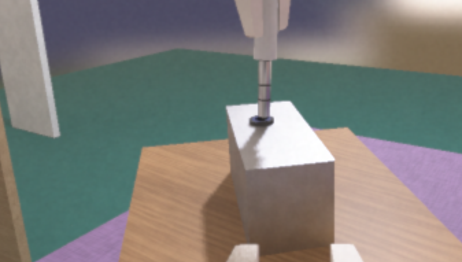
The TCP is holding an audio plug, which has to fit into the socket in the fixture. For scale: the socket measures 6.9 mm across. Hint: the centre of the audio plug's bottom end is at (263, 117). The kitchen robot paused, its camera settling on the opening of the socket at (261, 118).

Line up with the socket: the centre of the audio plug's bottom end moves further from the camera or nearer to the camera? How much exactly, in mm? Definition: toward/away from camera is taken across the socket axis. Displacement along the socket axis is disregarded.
Can't tell exactly from this view: probably between 4.0 mm nearer and 6.0 mm further. I'd look again from closer, or from another side.
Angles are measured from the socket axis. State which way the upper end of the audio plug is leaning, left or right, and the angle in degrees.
Right, 4 degrees
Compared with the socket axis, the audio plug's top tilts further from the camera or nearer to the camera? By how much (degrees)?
5° further
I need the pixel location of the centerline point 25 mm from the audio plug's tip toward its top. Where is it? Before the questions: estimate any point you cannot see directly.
(264, 68)
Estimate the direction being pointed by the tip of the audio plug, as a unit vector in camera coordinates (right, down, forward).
[-0.04, 0.98, 0.20]
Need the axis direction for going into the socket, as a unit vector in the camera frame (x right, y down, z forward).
[0.02, 0.96, 0.28]
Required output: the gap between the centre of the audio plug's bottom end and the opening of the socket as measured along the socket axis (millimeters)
1.8
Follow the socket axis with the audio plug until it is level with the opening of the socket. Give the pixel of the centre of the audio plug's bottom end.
(264, 120)
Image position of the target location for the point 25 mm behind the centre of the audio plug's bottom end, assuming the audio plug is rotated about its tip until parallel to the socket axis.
(261, 69)
